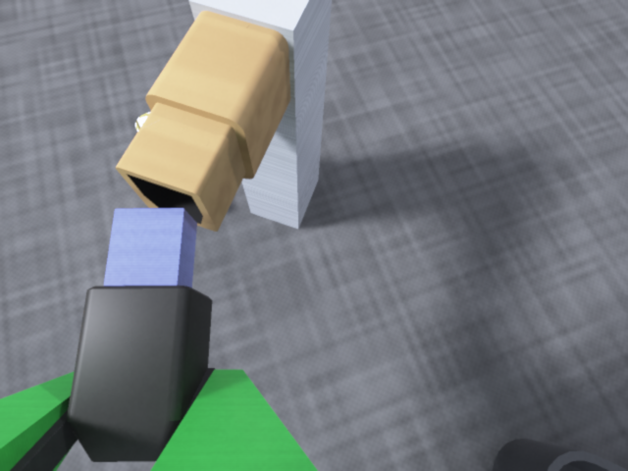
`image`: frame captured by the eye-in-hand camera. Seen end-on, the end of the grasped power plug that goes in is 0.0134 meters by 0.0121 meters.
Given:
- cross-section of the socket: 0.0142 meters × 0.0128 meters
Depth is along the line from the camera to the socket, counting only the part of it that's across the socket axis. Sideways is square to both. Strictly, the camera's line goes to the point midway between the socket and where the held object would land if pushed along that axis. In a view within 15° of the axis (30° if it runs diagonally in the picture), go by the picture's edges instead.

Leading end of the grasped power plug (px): x=163, y=220
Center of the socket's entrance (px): x=171, y=202
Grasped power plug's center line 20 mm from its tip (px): x=152, y=326
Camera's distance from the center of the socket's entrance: 8.1 cm
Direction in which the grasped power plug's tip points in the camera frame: [-0.01, -0.96, 0.29]
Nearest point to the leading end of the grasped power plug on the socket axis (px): x=162, y=218
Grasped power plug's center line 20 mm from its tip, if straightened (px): x=109, y=318
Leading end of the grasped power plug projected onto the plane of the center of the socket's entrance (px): x=172, y=204
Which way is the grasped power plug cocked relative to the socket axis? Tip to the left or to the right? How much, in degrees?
20 deg left
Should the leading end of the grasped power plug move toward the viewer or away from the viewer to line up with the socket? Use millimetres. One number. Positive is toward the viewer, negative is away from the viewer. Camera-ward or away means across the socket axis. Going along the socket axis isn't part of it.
+0.6
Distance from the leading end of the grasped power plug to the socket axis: 0.7 mm
